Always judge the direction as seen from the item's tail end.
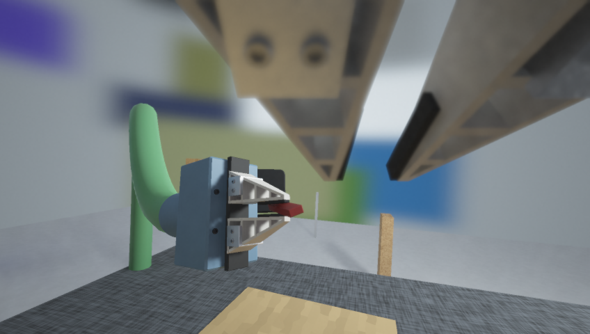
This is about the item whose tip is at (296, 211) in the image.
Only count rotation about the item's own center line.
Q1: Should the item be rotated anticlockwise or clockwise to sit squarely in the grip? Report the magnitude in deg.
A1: Anticlockwise, 19°
